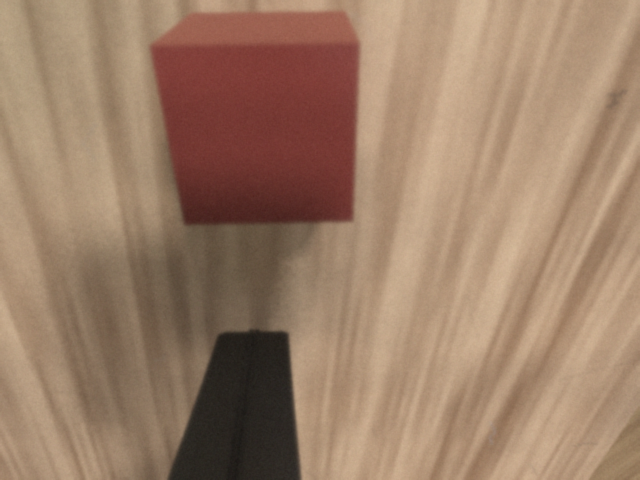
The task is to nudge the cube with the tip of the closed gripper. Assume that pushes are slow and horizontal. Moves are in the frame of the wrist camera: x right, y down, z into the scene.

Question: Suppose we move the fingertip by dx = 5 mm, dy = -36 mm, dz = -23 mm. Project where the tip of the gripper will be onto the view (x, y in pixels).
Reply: (267, 159)

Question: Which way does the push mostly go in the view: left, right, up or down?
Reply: up

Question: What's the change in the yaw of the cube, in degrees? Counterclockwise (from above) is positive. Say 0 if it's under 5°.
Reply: 0
